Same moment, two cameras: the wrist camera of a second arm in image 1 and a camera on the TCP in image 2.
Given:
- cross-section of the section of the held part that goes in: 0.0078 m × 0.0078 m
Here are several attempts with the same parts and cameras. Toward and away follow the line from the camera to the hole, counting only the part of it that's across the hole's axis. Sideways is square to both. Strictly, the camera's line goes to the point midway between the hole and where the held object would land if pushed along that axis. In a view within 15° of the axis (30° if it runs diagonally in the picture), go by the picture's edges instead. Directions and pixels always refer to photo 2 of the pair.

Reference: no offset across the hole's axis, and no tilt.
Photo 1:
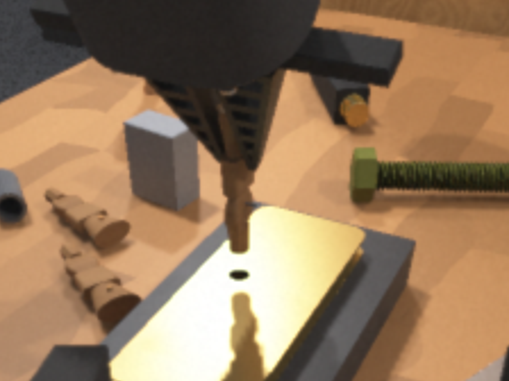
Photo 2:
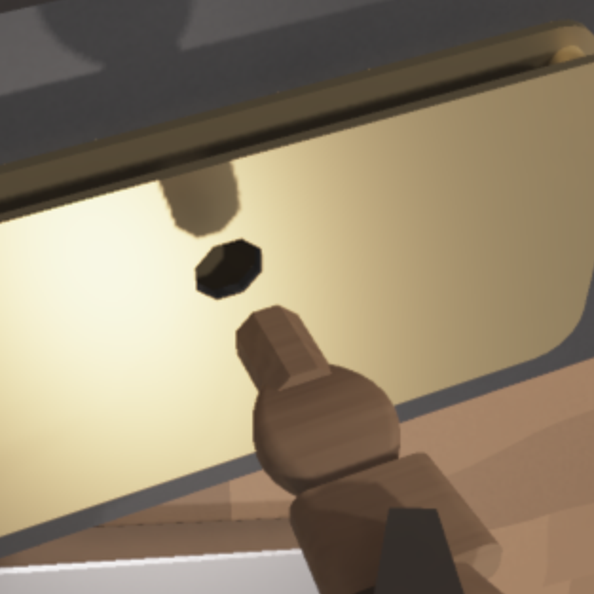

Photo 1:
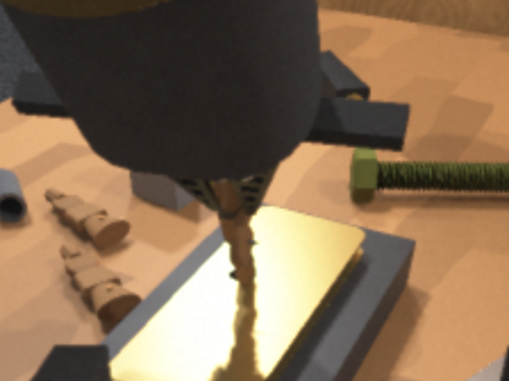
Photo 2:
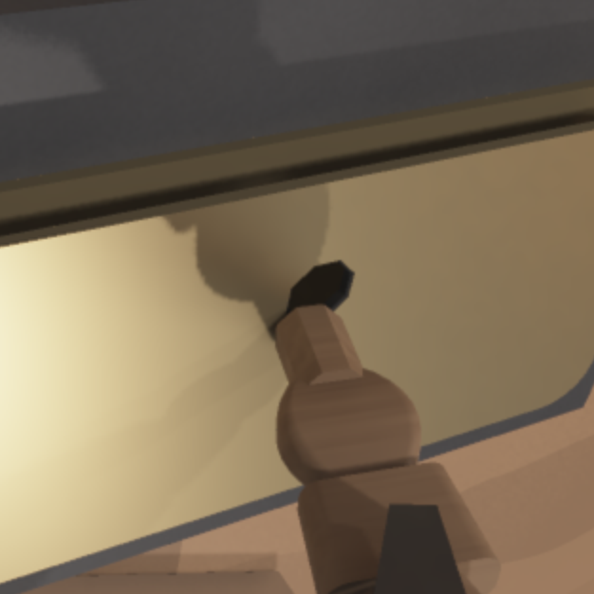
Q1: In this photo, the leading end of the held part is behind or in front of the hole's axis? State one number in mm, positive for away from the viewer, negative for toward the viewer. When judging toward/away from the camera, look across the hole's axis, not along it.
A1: 2.2

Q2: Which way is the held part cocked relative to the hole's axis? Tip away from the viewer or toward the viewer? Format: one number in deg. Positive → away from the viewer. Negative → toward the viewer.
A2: 10
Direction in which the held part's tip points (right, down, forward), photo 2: [-0.26, -0.74, 0.62]

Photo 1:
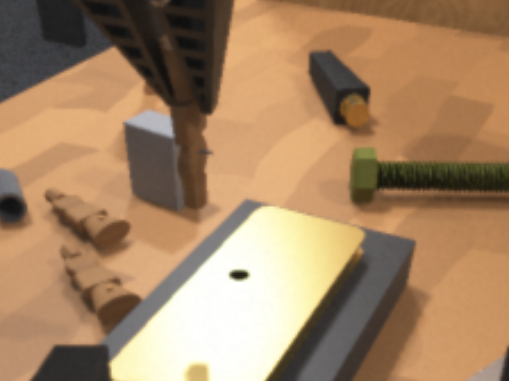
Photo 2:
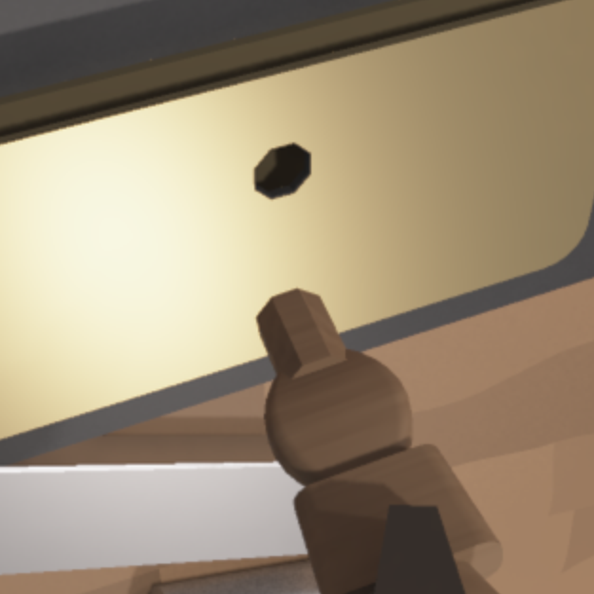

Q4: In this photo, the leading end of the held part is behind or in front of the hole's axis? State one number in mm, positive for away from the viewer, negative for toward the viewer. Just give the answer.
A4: -14.5
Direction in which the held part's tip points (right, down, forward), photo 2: [-0.32, -0.76, 0.56]

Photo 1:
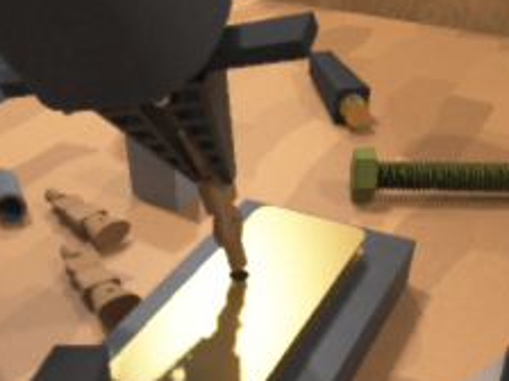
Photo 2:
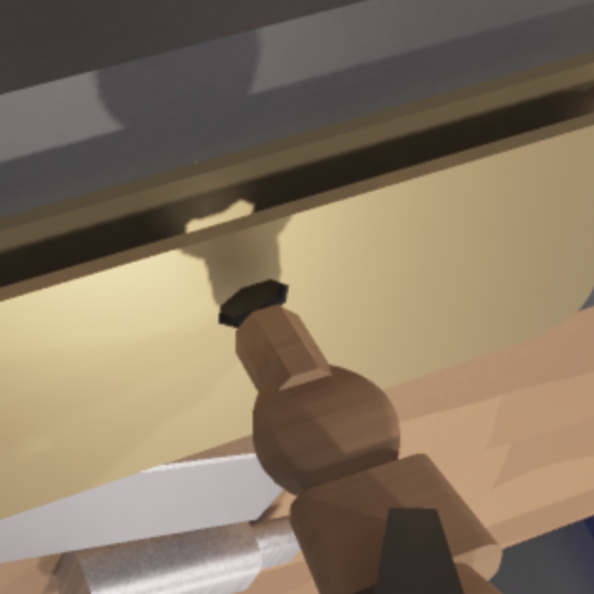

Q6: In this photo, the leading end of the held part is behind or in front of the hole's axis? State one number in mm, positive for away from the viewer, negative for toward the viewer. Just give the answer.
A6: -0.1

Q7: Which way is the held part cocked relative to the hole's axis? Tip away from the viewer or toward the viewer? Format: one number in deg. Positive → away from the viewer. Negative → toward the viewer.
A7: 14
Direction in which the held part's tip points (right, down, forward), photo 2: [-0.40, -0.72, 0.57]
